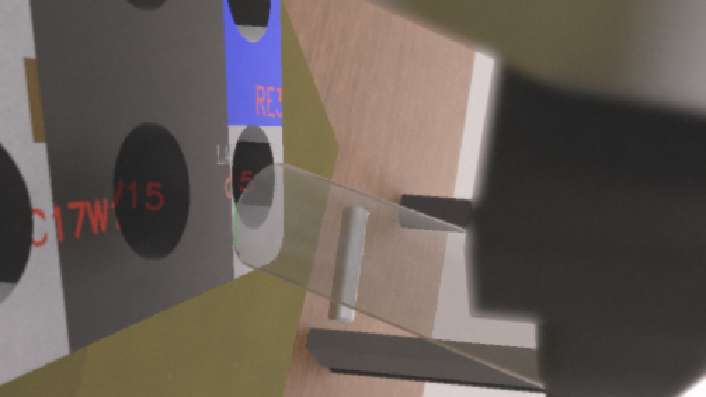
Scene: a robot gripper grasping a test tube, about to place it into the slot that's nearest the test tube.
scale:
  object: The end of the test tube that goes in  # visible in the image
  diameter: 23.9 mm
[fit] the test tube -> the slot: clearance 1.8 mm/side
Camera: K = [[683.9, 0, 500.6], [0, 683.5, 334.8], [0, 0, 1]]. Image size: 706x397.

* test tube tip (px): (266, 214)
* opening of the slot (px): (155, 192)
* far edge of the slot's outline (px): (190, 196)
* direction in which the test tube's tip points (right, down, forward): [-0.91, -0.36, 0.20]
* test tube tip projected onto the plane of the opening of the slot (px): (184, 207)
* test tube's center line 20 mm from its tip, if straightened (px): (356, 222)
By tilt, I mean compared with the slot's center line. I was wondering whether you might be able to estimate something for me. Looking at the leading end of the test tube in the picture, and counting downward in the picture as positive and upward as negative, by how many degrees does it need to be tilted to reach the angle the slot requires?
+15°
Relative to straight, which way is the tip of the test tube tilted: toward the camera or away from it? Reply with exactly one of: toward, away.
away
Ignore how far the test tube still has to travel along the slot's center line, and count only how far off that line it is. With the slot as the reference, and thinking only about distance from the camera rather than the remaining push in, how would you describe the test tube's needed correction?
Closer to the camera
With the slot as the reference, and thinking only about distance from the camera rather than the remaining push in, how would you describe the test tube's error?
Further from the camera than the target
